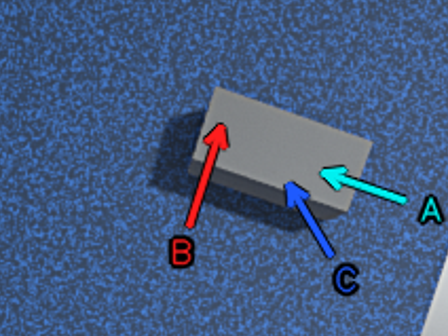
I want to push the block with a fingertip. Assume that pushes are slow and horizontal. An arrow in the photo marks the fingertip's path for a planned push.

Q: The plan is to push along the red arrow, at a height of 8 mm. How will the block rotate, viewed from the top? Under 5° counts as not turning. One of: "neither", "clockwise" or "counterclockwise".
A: clockwise
